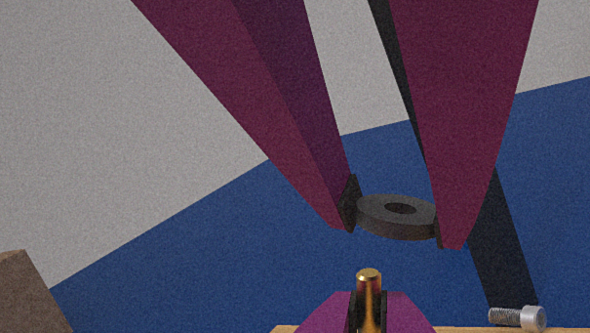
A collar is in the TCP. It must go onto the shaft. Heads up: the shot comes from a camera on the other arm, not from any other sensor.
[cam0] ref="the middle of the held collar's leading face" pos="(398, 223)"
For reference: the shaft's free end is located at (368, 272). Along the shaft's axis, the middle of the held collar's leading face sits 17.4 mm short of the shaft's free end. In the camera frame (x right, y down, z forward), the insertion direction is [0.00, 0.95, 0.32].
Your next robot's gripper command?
Tilt the collar's tail end 8 deg to the left and 2 deg toward the viewer, pivoting on its leading end. Shift the collar 10 mm to the left and 1 mm toward the viewer. Then push it straight on.

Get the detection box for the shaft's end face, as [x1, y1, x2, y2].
[358, 268, 378, 277]

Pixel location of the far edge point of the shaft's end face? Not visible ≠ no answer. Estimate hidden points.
(368, 268)

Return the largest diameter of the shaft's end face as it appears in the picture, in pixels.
20

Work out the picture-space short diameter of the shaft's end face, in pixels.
9

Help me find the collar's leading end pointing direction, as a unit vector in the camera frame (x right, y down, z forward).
[-0.13, 0.95, 0.28]

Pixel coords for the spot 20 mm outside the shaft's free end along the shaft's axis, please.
(367, 218)

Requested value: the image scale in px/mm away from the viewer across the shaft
1.4
